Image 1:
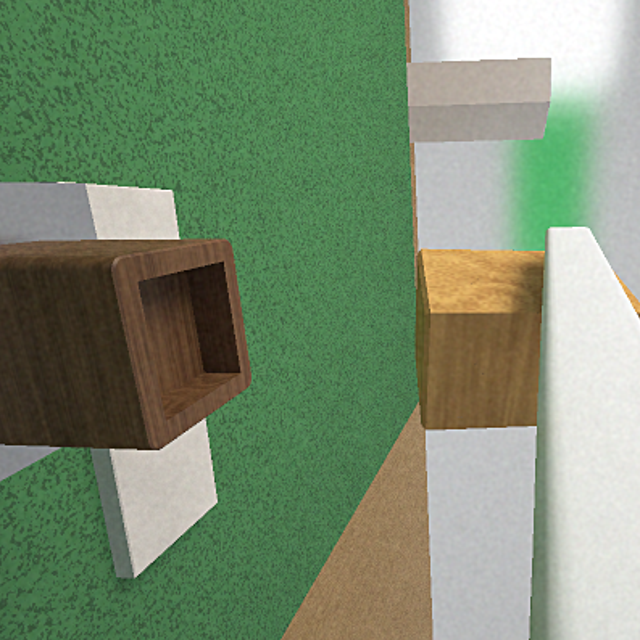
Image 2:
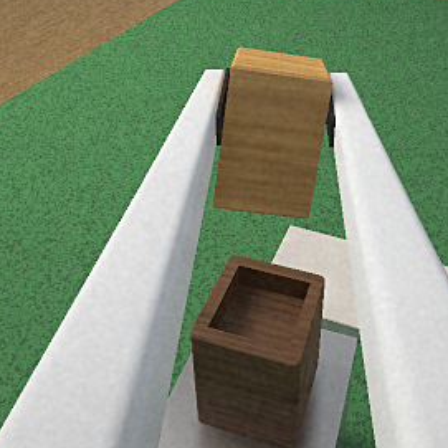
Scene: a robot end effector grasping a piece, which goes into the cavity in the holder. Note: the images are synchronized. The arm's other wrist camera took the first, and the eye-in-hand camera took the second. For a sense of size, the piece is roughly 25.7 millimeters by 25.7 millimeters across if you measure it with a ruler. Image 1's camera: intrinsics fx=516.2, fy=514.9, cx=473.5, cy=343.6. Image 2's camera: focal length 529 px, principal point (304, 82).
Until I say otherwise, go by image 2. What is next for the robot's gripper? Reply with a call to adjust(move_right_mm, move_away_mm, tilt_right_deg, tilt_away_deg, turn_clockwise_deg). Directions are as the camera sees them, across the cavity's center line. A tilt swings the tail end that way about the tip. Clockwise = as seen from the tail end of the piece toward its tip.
adjust(0.2, 0.0, -8, -13, 17)

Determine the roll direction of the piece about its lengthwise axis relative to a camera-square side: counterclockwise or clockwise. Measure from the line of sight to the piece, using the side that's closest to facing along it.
Counterclockwise
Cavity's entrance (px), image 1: (197, 334)
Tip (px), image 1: (419, 336)
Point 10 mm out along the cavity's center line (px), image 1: (243, 335)
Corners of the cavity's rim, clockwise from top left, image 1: (137, 281), (223, 261), (241, 373), (166, 421)
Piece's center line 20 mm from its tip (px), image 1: (518, 335)
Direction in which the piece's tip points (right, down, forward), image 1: [-0.99, 0.01, -0.17]
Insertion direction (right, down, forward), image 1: [-0.99, -0.01, 0.10]
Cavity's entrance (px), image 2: (261, 303)
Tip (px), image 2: (261, 193)
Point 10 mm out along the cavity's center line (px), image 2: (261, 282)
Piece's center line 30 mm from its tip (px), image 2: (276, 94)
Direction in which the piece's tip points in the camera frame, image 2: [-0.16, 0.96, 0.23]
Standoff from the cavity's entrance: 46.1 mm
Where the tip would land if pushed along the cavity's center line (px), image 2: (261, 303)
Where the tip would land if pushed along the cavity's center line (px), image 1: (196, 333)

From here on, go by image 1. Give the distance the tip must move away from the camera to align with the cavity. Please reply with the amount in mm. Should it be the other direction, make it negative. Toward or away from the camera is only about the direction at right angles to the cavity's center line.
0.1
